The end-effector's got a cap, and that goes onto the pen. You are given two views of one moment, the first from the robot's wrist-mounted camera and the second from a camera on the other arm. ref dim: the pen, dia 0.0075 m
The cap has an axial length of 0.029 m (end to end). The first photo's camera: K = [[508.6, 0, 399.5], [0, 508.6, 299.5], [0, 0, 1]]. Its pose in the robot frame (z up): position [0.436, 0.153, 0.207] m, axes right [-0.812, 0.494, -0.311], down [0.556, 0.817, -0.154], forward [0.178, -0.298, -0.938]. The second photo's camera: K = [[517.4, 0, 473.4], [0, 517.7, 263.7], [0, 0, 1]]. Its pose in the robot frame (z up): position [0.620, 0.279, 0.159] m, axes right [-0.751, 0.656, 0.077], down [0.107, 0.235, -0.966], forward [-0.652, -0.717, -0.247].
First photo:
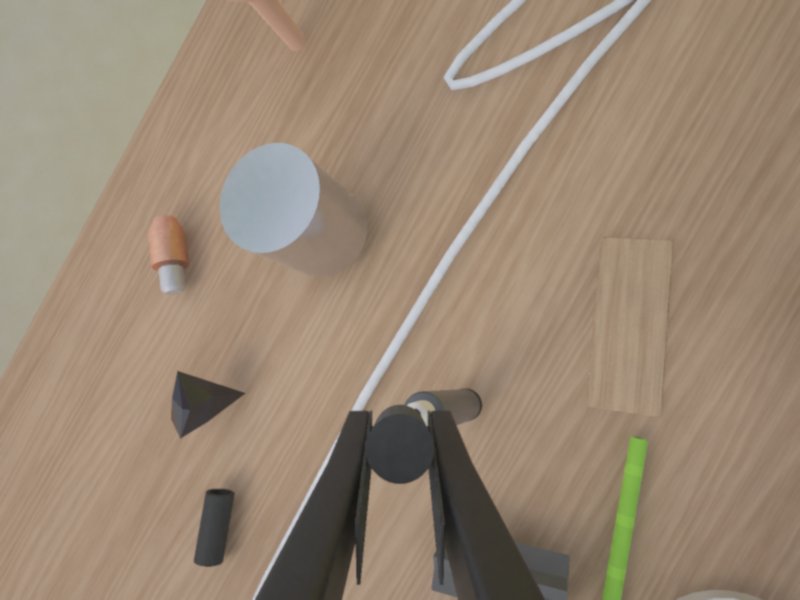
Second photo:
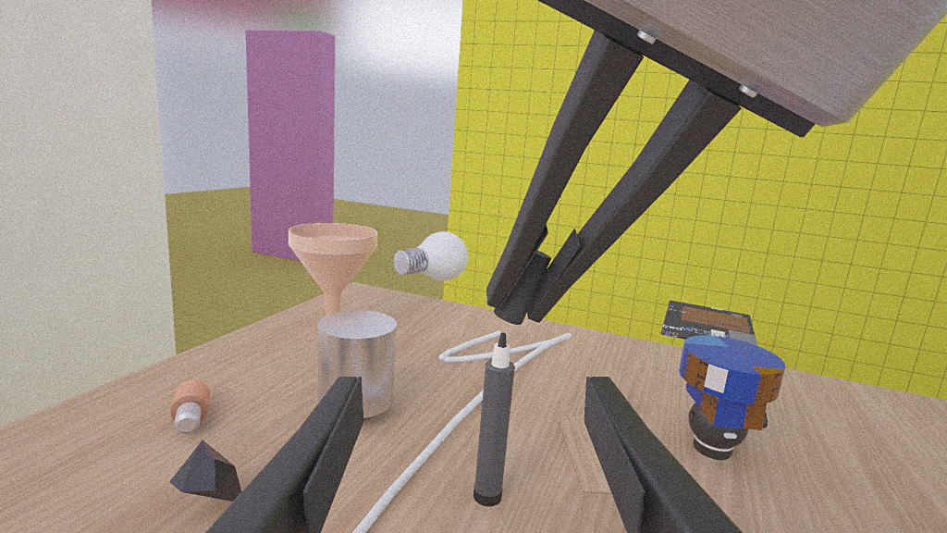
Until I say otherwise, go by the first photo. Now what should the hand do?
Tilt the cap's tail end 5° up in the image and 17° away from the camera, pivoting on its leading end. Move the cap 3 mm up in the image. Then guide it straight on.
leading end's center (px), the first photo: (399,430)
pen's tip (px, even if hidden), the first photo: (408,416)
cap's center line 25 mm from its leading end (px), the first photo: (399,445)
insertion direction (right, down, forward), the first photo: [0.31, 0.15, 0.94]
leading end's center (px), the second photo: (507,317)
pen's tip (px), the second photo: (503,333)
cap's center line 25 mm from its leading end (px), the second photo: (532,261)
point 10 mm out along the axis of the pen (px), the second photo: (505,310)
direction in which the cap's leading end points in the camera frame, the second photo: [-0.38, 0.90, 0.20]
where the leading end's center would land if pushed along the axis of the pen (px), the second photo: (505,336)
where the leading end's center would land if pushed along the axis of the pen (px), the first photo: (409,428)
